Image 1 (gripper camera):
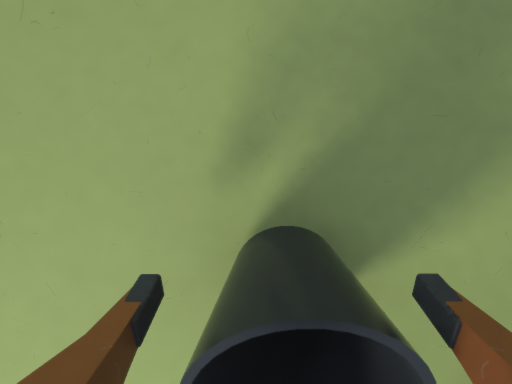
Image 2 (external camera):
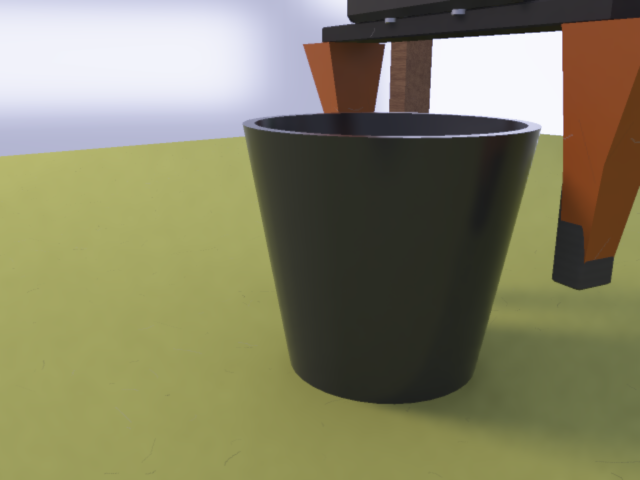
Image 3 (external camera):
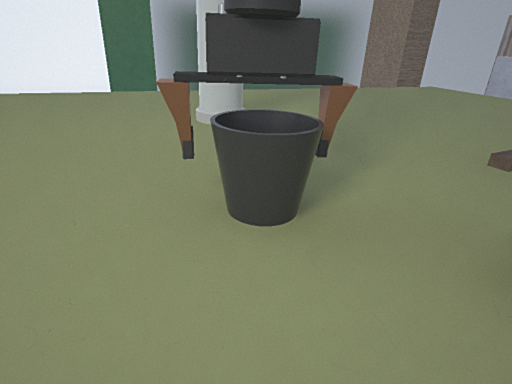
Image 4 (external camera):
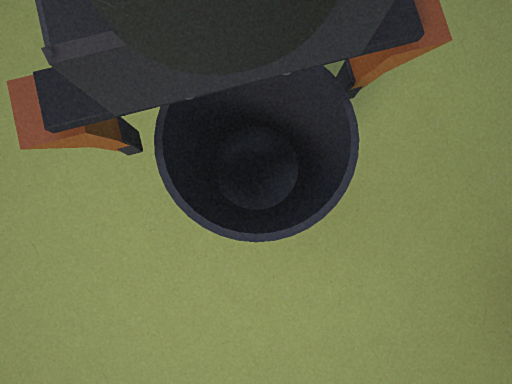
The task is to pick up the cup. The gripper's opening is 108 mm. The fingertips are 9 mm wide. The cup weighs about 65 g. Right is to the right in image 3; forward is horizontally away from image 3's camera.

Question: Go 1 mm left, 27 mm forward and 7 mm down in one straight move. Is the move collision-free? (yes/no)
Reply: yes
